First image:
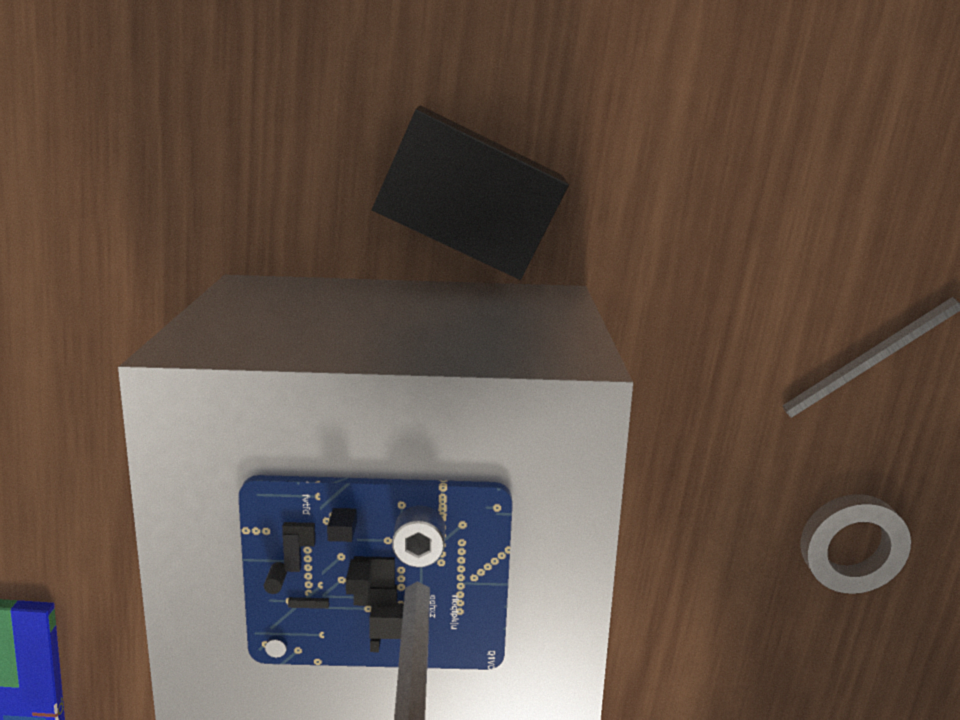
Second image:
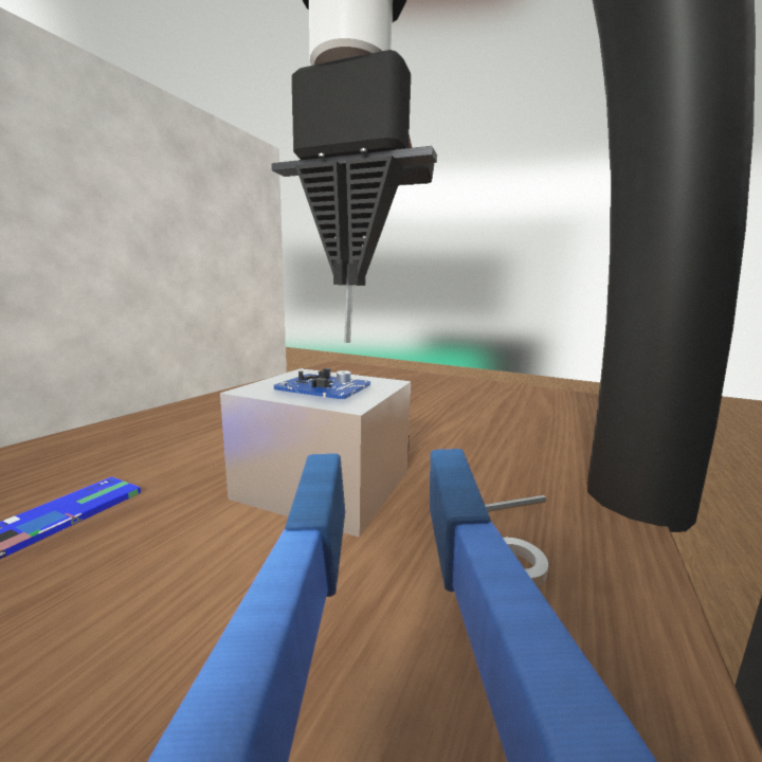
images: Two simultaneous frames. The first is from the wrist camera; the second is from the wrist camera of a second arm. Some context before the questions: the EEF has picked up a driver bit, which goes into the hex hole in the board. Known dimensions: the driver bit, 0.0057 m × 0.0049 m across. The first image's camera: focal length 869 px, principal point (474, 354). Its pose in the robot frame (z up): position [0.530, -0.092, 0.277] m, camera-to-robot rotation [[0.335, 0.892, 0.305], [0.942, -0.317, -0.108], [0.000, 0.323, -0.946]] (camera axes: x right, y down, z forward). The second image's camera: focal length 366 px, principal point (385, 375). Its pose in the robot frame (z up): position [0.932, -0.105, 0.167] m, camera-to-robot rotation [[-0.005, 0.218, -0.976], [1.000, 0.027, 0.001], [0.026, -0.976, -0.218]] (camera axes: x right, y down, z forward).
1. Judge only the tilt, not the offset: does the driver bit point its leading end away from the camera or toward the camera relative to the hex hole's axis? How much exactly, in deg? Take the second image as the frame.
Toward, 1°
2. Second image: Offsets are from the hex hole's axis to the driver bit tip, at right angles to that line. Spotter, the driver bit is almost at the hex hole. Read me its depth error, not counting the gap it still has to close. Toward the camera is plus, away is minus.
-3 mm
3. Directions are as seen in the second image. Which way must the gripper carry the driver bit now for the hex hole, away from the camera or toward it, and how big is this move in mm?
Toward the camera, 3 mm.
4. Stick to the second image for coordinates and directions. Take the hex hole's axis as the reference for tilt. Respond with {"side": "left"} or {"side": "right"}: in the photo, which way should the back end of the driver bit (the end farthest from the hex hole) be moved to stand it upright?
{"side": "left"}
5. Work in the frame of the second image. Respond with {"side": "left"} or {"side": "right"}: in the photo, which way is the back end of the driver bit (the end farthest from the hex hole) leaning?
{"side": "right"}
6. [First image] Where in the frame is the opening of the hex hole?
(418, 545)
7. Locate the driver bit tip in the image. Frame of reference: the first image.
(417, 592)
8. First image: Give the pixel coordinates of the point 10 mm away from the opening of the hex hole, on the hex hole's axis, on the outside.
(415, 569)
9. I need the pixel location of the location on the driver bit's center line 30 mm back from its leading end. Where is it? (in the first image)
(411, 689)
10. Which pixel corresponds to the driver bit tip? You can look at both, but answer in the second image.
(347, 342)
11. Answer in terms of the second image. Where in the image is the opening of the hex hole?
(343, 372)
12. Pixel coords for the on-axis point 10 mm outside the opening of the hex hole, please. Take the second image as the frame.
(343, 360)
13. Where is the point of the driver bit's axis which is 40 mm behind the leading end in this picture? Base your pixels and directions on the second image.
(349, 294)
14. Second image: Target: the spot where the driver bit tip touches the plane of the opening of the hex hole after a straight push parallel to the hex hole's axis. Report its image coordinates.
(347, 371)
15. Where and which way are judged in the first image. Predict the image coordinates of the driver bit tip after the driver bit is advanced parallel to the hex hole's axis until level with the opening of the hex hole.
(424, 529)
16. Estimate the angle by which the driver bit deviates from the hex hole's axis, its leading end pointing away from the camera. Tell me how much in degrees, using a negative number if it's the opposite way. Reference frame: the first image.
2
